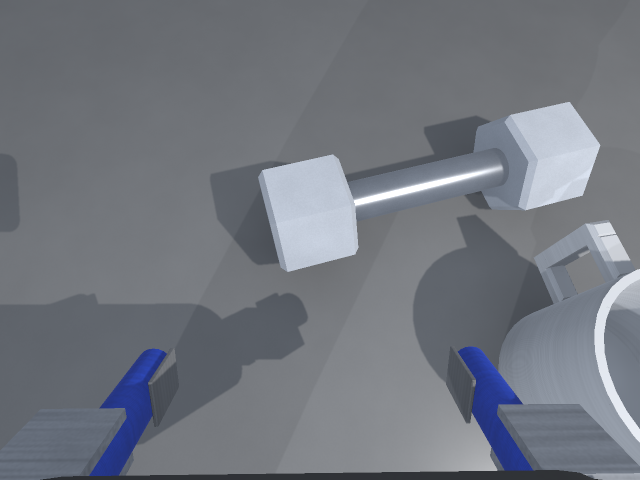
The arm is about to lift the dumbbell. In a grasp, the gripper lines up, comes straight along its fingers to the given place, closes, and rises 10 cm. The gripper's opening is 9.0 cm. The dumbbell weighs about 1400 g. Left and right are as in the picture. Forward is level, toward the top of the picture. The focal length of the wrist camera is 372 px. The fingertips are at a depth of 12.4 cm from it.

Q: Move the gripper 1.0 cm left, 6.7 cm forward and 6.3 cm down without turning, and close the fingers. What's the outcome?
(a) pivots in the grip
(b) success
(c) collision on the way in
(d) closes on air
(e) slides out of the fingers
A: e
